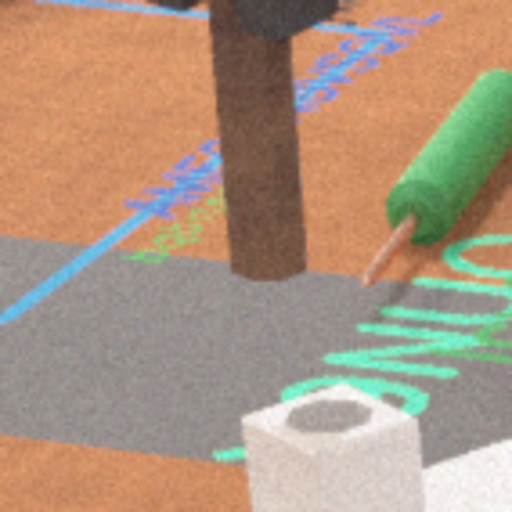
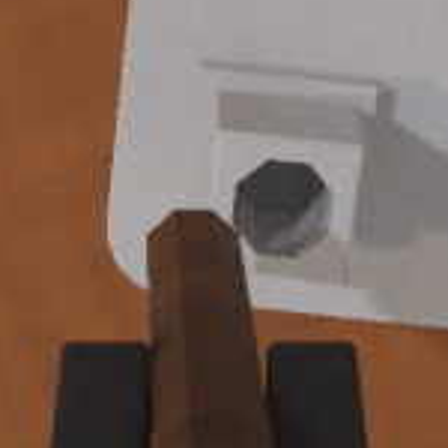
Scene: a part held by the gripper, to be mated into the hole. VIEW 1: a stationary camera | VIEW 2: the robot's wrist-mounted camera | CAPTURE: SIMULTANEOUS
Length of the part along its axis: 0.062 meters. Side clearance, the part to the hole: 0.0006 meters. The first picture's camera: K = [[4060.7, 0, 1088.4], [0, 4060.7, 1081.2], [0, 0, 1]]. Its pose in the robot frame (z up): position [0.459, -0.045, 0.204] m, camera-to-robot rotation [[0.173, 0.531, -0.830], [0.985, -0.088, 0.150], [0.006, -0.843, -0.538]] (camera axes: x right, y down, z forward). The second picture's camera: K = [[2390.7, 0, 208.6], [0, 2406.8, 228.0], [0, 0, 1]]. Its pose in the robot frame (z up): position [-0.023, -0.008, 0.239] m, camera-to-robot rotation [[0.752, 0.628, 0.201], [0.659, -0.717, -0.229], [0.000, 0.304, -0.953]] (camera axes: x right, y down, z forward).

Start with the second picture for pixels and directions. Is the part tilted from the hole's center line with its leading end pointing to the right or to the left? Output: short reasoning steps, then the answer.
Leading end at (193, 252)
30 mm back along its center line: (204, 374)
If it were straight, that would be at (190, 375)
The difference has a component of 14.3 px to the right
At about 12.92 px/mm, that's 14.3 / 12.92 = 1.1 mm
Its back end leans asin(1.1 / 30) = 2° that way, so its leading end points to the left
=> Left

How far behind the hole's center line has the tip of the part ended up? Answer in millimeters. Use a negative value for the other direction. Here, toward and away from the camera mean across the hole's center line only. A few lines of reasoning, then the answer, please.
The second picture: leading end at (193, 252), hole at (282, 209)
The first picture: leading end at (269, 266), hole at (329, 416)
Let g be the gap along the axis, d the offset away from the second picture's camera, and s the offset to the right in the second picture
s ≈ -8.4 mm
In the second picture it looks 3.0 mm out along the axis: 0.3 g + 0.95 d + 0.06 s = 3.0
In the first picture it looks 16.8 mm out along the axis: 0.92 g - 0.26 d - 0.29 s = 16.8
Solving: g = 15.3 mm, d = -1.1 mm
=> -1.1
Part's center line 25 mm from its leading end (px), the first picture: (251, 48)
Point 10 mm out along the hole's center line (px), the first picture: (320, 332)
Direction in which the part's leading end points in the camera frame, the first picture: [-0.04, 0.83, 0.56]
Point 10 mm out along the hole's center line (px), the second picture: (286, 241)
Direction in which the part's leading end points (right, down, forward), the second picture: [-0.04, -0.30, 0.95]
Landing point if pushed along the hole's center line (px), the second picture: (194, 201)
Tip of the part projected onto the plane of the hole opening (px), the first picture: (283, 395)

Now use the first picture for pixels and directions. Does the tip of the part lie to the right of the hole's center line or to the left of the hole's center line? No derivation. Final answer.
Left

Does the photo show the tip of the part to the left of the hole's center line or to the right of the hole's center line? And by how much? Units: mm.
Left, 4.8 mm

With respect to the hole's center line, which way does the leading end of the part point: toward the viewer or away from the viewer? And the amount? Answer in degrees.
Away, 2°

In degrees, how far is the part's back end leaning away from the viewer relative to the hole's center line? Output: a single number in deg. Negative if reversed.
-2
